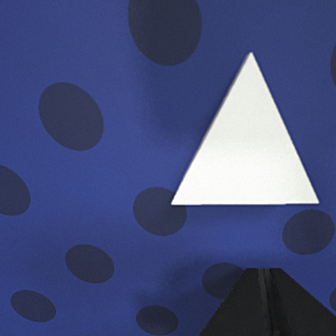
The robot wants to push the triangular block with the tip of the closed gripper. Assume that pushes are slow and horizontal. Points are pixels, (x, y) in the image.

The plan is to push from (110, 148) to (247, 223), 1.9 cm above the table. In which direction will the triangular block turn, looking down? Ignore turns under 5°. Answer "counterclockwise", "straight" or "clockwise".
counterclockwise
